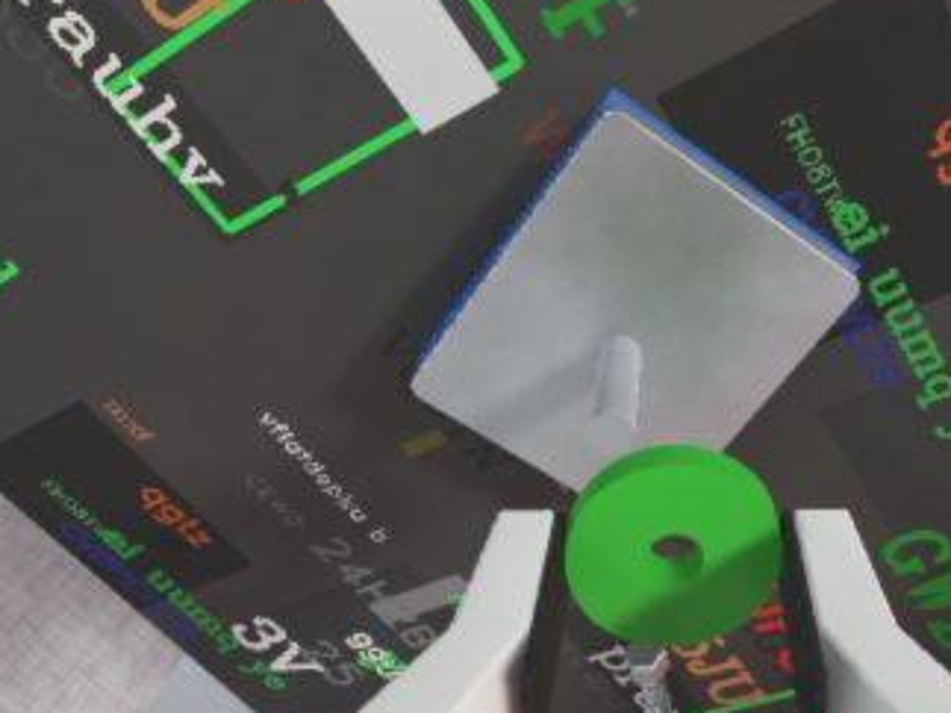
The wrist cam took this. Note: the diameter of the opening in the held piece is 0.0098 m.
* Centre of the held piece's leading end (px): [673, 535]
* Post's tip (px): [611, 434]
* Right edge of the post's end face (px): [635, 435]
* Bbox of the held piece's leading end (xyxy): [567, 443, 776, 620]
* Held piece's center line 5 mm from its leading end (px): [674, 556]
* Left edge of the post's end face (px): [587, 433]
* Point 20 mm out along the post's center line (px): [602, 503]
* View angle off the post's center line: 34.7°
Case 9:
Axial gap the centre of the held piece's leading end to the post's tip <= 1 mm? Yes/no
No
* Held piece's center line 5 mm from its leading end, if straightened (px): [673, 556]
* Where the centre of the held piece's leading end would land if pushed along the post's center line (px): [672, 452]
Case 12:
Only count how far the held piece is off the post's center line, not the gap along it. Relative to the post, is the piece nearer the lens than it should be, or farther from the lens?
Farther
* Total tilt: 2.8°
